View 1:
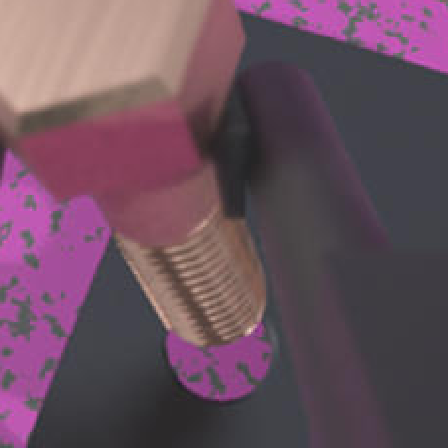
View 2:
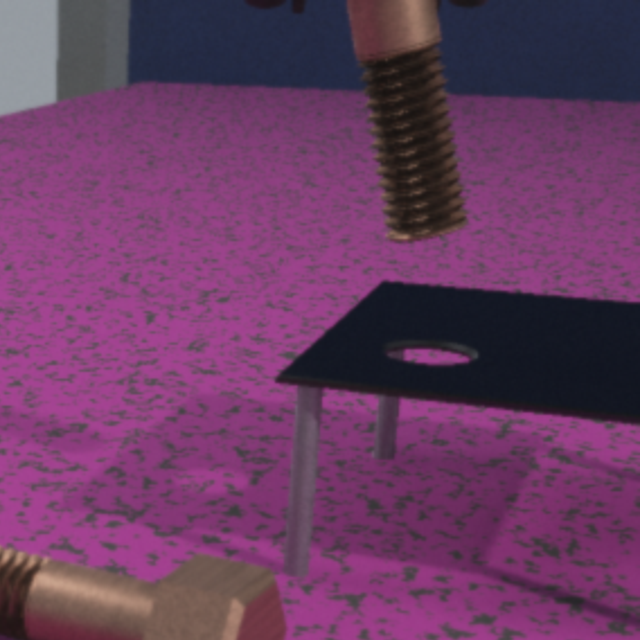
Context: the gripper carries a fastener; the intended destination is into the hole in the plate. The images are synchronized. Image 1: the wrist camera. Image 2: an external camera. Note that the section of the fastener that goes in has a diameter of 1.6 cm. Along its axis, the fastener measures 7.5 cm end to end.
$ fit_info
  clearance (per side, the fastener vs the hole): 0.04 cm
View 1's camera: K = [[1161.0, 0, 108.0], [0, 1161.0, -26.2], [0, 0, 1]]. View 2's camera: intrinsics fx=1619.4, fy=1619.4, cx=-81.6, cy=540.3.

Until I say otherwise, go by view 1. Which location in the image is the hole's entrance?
(219, 344)
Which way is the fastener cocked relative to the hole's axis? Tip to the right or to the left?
Right
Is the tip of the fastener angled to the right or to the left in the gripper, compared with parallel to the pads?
Right
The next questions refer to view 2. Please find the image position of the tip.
(427, 231)
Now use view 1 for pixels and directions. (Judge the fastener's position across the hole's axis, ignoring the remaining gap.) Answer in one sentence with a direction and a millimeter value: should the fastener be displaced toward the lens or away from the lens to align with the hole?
It should be displaced 2 mm away from the lens.
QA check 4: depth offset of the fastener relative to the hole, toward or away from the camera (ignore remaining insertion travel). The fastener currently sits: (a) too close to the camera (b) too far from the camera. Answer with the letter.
a
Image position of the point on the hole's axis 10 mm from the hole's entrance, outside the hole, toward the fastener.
(224, 322)
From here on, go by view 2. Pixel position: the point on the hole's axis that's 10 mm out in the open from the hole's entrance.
(434, 302)
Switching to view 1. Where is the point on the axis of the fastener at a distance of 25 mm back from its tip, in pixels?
(178, 221)
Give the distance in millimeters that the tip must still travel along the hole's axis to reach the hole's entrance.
24 mm
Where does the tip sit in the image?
(213, 295)
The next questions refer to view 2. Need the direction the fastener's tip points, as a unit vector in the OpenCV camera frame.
[0.25, 0.92, 0.31]
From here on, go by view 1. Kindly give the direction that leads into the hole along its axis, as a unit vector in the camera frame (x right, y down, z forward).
[0.00, 0.59, 0.81]
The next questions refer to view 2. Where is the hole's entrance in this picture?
(428, 351)
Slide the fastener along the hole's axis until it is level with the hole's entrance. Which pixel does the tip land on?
(415, 352)
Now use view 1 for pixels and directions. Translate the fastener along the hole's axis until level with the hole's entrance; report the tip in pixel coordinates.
(202, 350)
